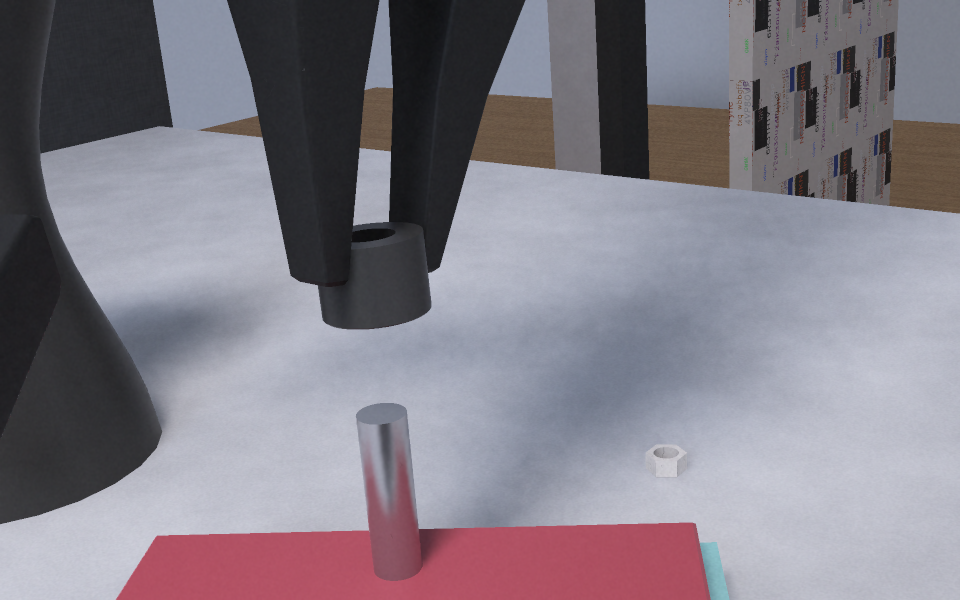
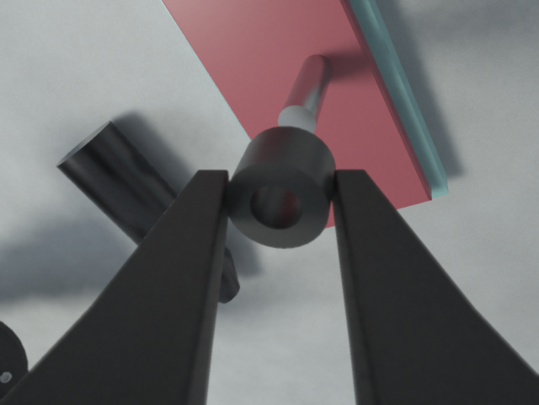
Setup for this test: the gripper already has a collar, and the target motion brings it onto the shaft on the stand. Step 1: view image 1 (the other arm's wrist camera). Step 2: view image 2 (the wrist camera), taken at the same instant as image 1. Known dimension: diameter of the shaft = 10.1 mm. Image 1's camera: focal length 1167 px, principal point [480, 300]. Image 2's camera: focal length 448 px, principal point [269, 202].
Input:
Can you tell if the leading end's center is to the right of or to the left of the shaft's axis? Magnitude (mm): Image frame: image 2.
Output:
2 mm right
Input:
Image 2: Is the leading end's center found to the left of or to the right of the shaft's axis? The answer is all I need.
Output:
right
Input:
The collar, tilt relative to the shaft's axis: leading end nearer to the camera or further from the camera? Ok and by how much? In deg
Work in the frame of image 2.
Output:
3° further
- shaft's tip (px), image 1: [381, 413]
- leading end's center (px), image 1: [377, 312]
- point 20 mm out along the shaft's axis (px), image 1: [371, 318]
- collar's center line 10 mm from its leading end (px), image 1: [370, 262]
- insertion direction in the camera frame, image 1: [0.07, 0.94, 0.33]
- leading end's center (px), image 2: [289, 168]
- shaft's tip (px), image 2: [296, 123]
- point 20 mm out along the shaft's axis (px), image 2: [280, 165]
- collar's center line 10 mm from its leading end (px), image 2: [280, 193]
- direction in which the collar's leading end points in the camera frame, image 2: [0.21, -0.58, 0.79]
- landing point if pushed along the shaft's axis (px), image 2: [304, 123]
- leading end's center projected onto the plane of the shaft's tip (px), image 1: [387, 409]
